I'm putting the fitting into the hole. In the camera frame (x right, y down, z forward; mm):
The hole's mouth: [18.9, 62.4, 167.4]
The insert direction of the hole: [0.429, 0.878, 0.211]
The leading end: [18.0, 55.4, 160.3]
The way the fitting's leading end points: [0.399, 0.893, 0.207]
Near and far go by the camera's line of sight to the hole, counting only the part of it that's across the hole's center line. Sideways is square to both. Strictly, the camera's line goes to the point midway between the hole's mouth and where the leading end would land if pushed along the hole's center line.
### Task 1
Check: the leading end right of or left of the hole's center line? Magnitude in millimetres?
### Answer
Right, 1.9 mm
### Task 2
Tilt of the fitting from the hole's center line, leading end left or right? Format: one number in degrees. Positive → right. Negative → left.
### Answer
-2
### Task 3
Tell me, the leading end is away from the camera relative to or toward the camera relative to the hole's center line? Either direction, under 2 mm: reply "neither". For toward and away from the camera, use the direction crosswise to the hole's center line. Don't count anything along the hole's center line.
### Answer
Toward
